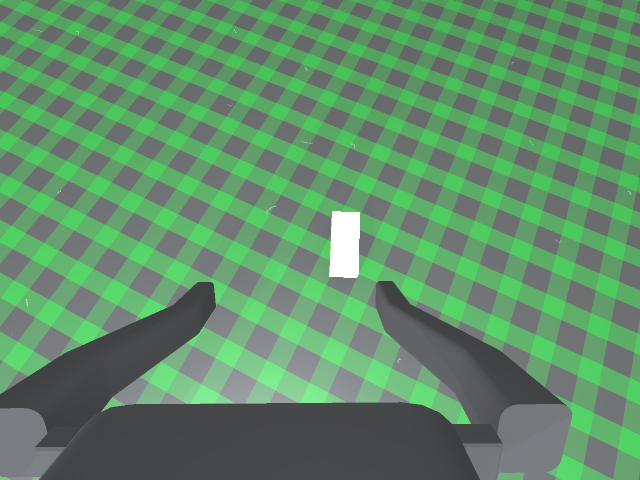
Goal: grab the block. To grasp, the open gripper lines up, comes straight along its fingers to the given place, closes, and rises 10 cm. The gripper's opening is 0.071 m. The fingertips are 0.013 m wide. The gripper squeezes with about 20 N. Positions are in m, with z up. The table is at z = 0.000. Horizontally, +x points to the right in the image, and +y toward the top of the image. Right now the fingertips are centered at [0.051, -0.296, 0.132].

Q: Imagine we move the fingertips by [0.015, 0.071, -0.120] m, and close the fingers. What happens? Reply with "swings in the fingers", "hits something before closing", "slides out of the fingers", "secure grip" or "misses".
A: secure grip

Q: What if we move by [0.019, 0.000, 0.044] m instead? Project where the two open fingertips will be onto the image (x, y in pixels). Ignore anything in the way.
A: [233, 272] and [455, 271]

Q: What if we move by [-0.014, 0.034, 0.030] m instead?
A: [166, 196] and [348, 195]

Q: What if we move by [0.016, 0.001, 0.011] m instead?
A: [246, 288] and [418, 287]

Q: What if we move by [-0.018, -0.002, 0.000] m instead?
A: [174, 300] and [335, 299]
